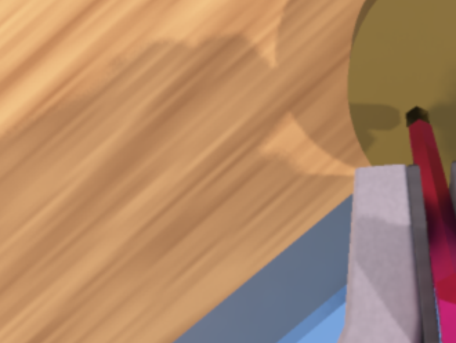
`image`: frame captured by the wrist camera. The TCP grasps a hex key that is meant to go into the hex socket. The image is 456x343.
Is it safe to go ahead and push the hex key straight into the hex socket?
Yes. It's lined up and straight, so push it straight in.
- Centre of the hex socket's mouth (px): (417, 119)
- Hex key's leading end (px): (420, 132)
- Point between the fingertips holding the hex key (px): (433, 188)
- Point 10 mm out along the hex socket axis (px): (421, 139)
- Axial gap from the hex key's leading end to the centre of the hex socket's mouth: 6.5 mm
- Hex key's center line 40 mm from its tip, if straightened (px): (448, 260)
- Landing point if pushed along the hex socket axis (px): (417, 119)
